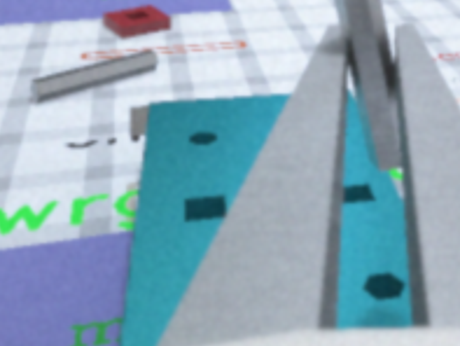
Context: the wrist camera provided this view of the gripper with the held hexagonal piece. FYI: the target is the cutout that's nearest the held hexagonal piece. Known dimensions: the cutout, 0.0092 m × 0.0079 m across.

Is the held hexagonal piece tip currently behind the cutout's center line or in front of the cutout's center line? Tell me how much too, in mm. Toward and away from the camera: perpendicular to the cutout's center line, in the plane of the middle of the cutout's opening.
In front, 0.9 mm
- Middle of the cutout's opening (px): (384, 286)
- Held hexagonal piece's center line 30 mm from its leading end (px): (362, 24)

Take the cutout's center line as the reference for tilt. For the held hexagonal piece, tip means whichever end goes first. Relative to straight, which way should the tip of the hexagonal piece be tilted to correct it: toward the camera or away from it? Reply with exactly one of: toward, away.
toward

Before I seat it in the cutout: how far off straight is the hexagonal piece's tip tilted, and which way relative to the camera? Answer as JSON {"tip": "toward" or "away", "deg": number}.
{"tip": "away", "deg": 10.1}

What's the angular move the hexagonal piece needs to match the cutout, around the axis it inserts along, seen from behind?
12.6 degrees counterclockwise

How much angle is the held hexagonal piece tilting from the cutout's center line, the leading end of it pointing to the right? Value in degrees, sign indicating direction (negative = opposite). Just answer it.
+12.0

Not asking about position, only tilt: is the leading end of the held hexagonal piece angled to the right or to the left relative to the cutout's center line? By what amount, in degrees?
Right, 12.0°
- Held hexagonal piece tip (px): (390, 158)
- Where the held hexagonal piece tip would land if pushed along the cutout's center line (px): (385, 289)
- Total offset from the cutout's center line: 1.0 mm
